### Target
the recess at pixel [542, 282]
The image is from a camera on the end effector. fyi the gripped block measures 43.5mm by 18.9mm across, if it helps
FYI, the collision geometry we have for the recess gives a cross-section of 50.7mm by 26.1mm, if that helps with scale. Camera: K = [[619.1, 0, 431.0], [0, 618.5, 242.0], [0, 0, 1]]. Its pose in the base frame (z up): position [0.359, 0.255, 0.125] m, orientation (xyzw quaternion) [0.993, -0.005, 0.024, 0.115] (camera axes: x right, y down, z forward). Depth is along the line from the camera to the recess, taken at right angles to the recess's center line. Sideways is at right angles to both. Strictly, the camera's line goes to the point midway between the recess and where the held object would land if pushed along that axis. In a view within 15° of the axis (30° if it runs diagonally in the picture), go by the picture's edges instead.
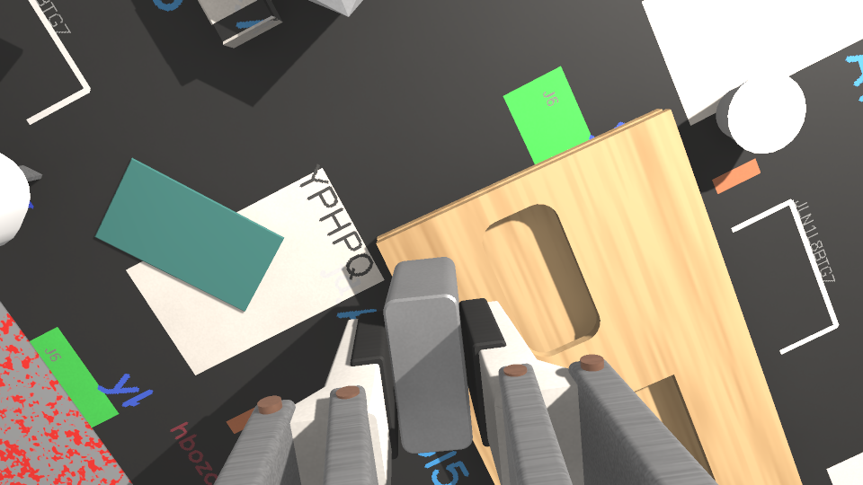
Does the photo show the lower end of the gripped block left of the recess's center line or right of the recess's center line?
Left

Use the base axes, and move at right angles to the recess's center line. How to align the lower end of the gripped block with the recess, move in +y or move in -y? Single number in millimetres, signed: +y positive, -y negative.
10.5

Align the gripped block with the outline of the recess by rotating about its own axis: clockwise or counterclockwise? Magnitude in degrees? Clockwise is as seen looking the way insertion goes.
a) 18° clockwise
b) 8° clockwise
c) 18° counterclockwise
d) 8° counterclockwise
c

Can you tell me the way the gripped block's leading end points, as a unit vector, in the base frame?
[0.07, 0.01, -1.00]

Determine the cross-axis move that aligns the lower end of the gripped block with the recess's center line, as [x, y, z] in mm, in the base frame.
[37.0, 10.5, 0.0]

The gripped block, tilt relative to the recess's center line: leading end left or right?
Right
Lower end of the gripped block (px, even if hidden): [431, 324]
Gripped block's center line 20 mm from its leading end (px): [430, 350]
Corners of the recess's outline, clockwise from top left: [475, 230], [550, 196], [606, 332], [535, 363]
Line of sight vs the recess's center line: 21°
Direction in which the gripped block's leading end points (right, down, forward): [0.02, -0.23, 0.97]
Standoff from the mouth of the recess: 8.7 mm
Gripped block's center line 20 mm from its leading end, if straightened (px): [434, 349]
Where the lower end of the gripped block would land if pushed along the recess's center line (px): [430, 315]
